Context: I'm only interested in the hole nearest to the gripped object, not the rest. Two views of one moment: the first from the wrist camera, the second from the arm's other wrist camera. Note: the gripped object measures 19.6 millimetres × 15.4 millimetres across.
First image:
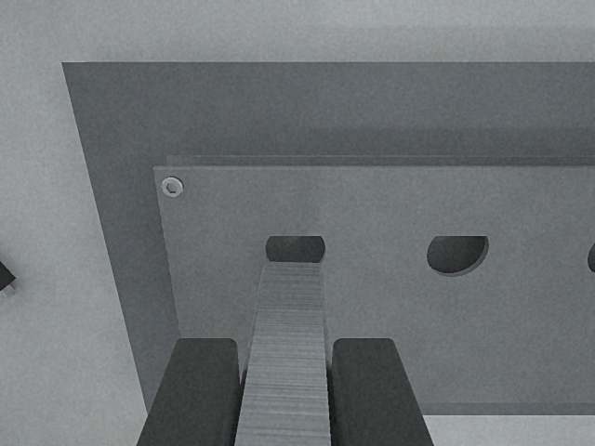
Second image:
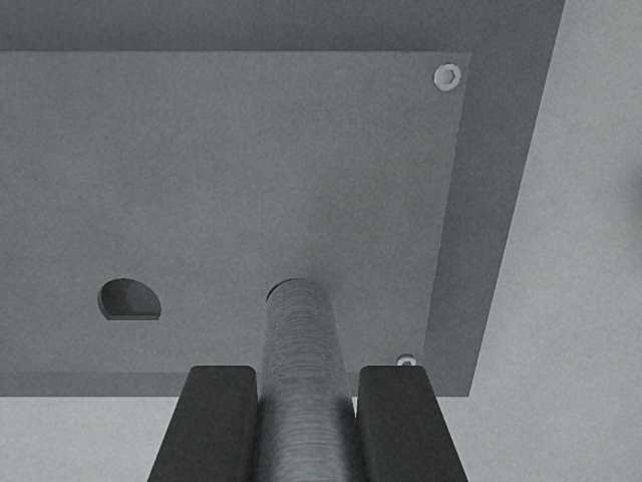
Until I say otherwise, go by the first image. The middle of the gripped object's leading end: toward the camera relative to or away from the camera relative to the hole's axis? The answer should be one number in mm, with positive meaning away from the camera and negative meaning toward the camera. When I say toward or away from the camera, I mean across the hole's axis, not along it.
+4

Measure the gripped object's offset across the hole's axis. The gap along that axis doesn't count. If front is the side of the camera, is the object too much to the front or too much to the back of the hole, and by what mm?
Too much to the back, 4 mm.

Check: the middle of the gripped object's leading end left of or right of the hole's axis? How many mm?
left, 1 mm

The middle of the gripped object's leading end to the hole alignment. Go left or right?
right

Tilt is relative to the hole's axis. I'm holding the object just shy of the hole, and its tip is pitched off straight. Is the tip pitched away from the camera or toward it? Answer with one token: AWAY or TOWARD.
TOWARD

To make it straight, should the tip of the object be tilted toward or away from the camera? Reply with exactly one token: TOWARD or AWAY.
AWAY

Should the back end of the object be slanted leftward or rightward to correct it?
It should be slanted rightward.

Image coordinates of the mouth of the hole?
[295, 251]

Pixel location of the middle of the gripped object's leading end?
[292, 277]

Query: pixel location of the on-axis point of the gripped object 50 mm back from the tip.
[284, 432]

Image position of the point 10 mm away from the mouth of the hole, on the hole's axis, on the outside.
[296, 267]

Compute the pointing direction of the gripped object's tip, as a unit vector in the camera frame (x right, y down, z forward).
[0.05, -0.46, 0.89]

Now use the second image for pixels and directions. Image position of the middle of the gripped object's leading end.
[299, 308]

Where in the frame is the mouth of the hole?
[297, 305]

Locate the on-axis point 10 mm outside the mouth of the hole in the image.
[296, 324]

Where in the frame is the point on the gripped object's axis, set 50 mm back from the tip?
[308, 466]

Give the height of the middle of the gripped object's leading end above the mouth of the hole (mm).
8 mm

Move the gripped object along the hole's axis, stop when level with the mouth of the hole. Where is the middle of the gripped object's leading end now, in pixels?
[300, 293]

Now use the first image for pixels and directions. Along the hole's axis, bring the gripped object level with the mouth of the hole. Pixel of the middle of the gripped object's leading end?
[292, 263]

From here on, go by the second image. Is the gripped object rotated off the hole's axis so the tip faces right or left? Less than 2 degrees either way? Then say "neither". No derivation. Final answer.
left

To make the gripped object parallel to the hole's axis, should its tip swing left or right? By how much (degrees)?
right, 3 degrees
